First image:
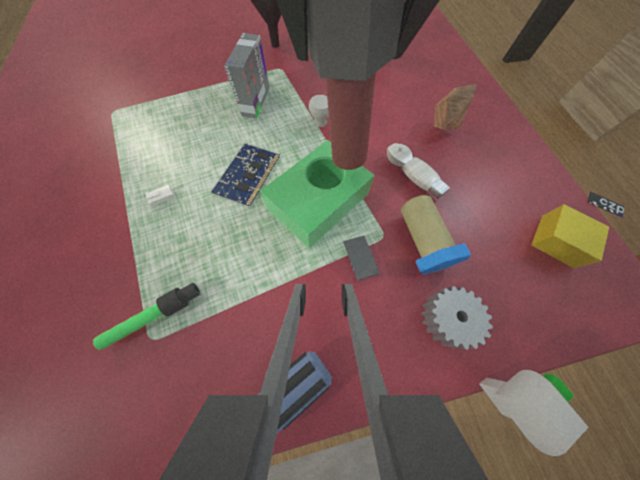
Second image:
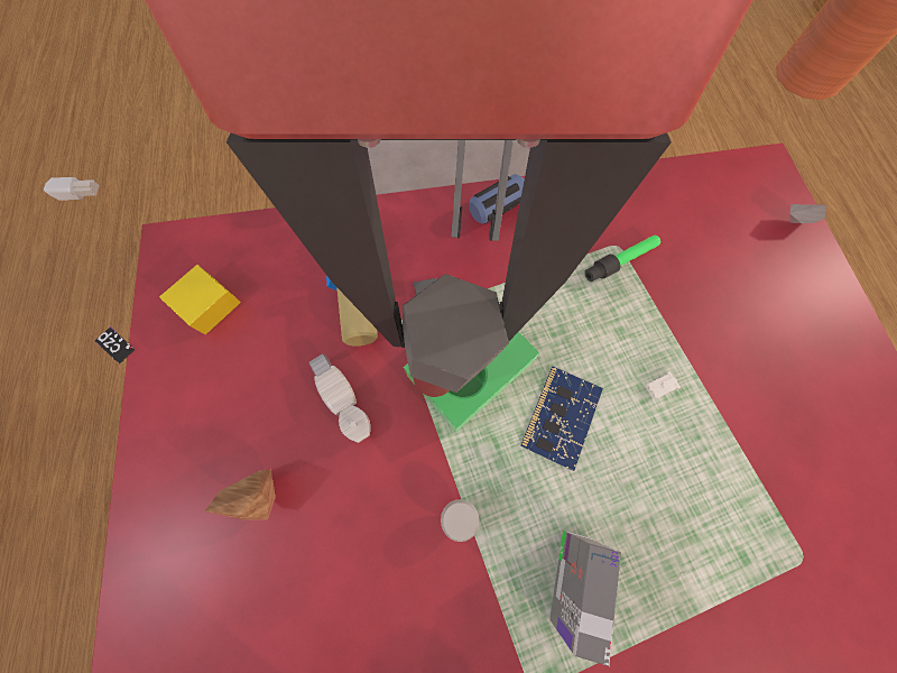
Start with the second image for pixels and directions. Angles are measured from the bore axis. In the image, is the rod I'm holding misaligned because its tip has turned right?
No
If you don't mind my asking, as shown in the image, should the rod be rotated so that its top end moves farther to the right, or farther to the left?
Its top end should move 7° farther to the left.
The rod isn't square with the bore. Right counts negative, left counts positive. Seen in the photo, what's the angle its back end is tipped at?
-7°
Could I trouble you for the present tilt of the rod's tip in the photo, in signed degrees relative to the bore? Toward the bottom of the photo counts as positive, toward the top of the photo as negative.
-2°
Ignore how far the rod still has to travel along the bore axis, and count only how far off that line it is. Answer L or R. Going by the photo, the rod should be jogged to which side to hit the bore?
R
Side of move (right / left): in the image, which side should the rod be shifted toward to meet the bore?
Right
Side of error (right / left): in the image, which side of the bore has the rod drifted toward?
Left
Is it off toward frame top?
No
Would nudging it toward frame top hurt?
No
